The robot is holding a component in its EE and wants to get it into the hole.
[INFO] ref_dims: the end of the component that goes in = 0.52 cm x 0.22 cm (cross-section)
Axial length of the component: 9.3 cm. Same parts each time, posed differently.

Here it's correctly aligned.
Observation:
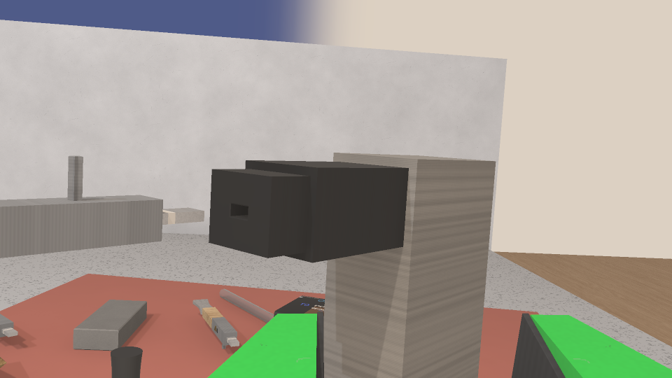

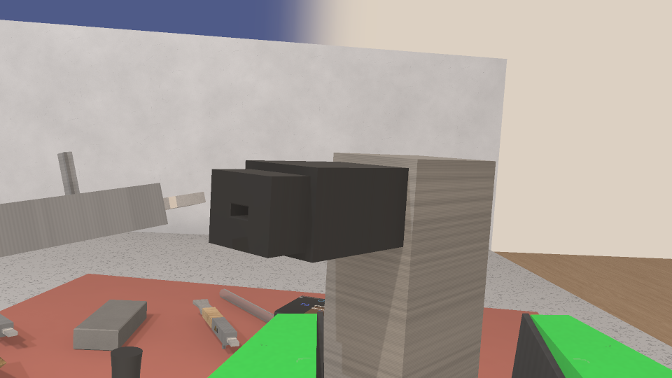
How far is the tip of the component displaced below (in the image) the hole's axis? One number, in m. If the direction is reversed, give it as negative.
-0.003
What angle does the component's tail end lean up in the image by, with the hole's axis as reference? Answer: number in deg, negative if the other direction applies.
-6
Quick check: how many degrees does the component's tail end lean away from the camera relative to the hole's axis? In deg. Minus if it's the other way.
-1
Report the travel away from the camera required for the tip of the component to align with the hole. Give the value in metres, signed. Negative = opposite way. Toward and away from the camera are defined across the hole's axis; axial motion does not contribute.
0.000

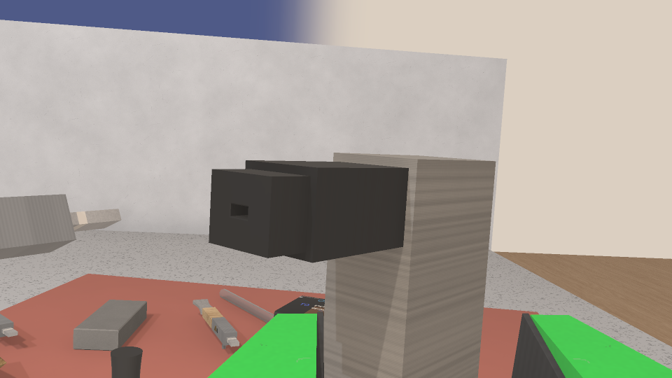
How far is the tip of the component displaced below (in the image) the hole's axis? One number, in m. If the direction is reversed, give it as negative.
0.000
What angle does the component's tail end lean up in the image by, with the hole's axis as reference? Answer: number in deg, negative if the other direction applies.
-1
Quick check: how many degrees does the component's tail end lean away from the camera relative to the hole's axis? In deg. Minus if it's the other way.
-8
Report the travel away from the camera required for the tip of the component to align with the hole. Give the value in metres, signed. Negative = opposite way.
-0.001
